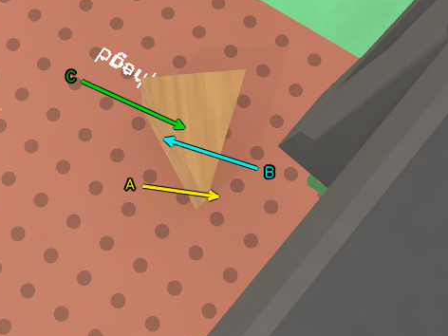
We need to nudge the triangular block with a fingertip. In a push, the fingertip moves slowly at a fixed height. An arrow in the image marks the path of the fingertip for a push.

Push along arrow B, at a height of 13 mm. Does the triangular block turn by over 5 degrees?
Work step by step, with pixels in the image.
The push goes from [256, 168] to [165, 139].
In the image, it goes mostly left.
The center of mass is at [192, 128]. Projected to the push's height, it's at [191, 132].
The push's line passes below the center of mass.
Pushing left, below the center of mass, turns it clockwise.
Answer: Yes.
